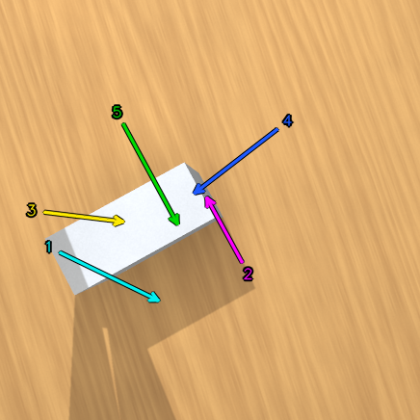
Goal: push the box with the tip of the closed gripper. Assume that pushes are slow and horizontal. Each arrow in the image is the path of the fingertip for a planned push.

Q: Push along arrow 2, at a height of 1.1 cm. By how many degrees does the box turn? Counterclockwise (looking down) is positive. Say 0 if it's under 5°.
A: 25
